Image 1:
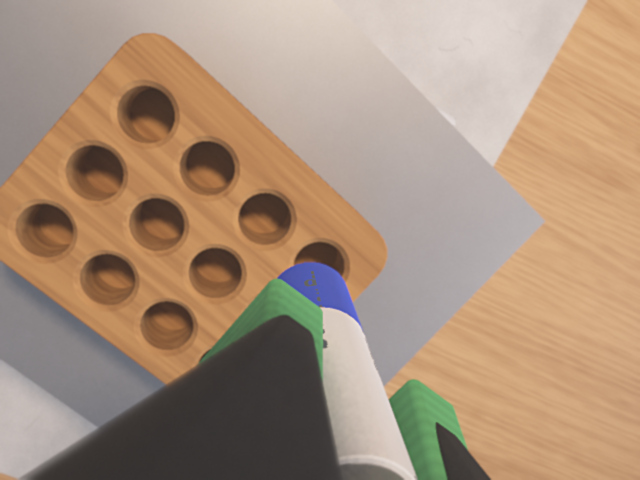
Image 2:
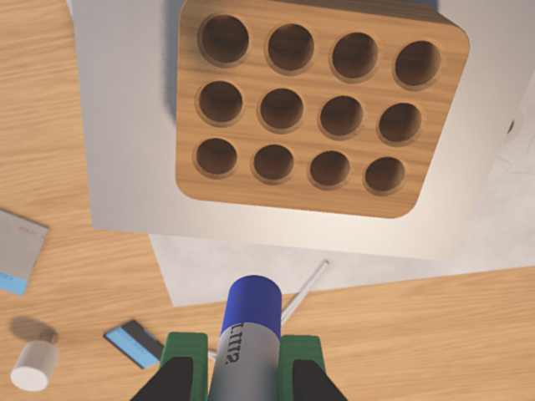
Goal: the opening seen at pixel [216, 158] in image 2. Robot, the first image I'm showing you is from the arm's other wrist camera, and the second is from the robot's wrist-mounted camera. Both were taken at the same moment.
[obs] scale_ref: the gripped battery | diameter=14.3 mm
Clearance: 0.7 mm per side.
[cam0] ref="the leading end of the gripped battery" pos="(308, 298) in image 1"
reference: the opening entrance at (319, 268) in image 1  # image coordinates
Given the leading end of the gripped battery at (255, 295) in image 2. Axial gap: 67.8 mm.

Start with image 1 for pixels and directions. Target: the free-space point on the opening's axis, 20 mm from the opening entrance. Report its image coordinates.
(327, 288)

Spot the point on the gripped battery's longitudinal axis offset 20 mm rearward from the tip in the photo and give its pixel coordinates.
(320, 356)

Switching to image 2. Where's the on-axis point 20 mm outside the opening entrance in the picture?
(211, 185)

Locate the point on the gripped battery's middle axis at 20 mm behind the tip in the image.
(248, 351)

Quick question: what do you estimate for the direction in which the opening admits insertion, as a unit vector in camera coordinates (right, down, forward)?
[-0.02, -0.54, 0.84]

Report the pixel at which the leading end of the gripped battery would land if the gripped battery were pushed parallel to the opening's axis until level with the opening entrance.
(257, 170)

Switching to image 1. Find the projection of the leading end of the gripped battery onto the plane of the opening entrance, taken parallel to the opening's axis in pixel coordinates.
(288, 225)

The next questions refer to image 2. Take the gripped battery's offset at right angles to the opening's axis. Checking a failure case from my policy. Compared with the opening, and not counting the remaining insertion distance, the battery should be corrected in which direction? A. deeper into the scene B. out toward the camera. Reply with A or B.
B

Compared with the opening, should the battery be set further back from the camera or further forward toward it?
Further forward

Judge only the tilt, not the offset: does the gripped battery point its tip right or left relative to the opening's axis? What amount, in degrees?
4 degrees right

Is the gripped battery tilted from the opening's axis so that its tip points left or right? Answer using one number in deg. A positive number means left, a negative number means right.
-4

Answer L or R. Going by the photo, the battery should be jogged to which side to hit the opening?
L

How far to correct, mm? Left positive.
16 mm

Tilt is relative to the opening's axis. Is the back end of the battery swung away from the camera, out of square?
No

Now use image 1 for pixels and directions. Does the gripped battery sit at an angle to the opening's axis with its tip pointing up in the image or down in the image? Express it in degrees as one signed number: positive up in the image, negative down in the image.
7

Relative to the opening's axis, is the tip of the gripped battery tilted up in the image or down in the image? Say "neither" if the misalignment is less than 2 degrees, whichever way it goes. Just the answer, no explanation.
Up
